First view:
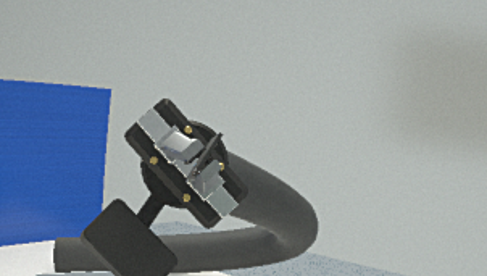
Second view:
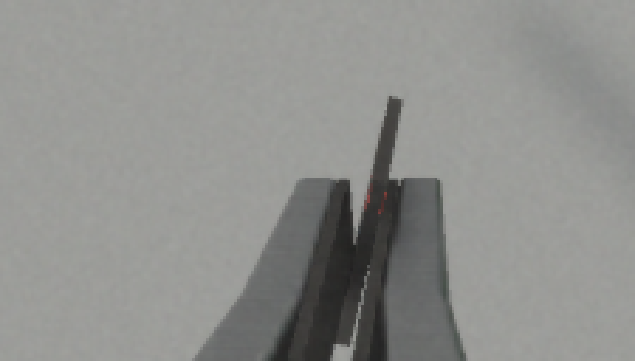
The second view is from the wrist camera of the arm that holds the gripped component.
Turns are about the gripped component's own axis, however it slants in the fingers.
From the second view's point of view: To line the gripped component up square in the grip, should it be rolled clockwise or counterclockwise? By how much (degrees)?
counterclockwise, 15°
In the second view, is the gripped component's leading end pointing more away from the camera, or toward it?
away
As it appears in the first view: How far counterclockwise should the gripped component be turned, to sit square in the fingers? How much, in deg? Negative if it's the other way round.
-15
